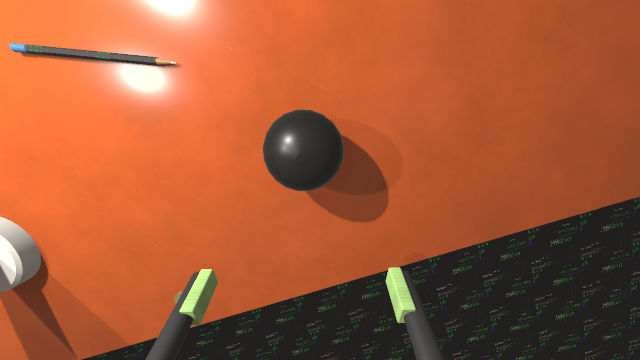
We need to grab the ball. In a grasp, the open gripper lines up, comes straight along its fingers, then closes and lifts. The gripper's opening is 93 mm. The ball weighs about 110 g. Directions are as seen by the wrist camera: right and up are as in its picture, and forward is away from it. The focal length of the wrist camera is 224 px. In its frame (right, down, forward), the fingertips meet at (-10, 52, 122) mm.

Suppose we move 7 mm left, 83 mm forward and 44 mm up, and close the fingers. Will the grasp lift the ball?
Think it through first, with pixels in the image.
Open fingertips: (250, 188) and (352, 188)
Their height above the table: 35 mm
Way in: clear.
The fingers overlap it by 11 mm from their tips.
They only catch its edge, so the first finger pushes it aside.
Answer: No
